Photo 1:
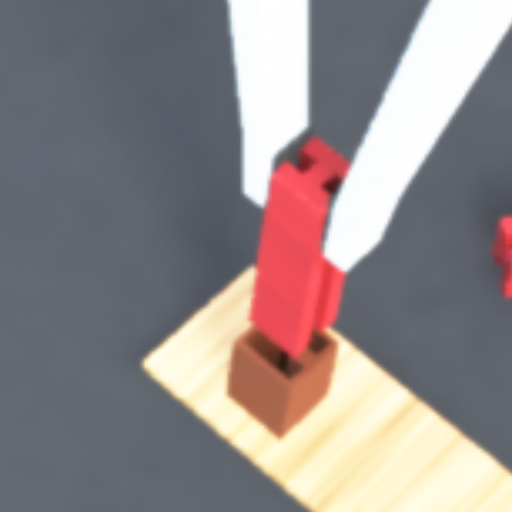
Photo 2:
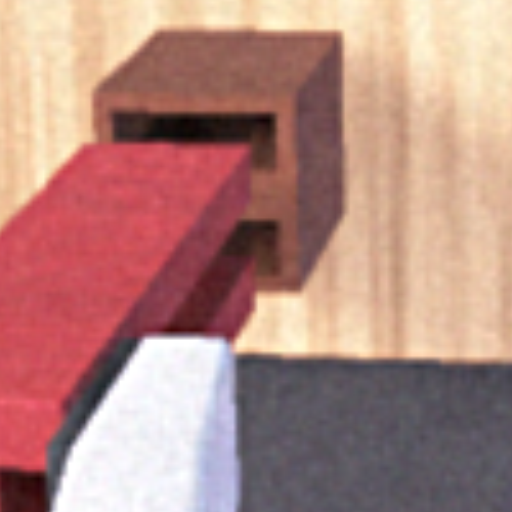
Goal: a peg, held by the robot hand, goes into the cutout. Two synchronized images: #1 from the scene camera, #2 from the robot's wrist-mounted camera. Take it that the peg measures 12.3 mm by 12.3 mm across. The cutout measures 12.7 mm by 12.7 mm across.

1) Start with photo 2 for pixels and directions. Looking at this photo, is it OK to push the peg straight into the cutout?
Yes. It's lined up and straight, so push it straight in.
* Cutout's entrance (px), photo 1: (286, 342)
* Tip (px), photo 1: (291, 321)
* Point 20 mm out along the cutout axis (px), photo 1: (296, 288)
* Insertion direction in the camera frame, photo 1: [-0.01, 0.64, 0.77]
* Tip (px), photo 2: (170, 225)
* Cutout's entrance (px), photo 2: (195, 193)
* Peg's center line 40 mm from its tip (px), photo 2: (17, 428)
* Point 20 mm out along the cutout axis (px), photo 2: (132, 277)
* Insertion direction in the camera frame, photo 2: [0.05, -0.31, 0.95]
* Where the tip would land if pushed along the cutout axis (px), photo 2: (194, 193)
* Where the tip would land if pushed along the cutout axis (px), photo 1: (287, 342)
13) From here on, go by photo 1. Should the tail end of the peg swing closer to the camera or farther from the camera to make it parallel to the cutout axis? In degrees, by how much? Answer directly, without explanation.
0°
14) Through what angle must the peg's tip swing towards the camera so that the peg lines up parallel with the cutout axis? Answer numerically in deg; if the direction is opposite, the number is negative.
0
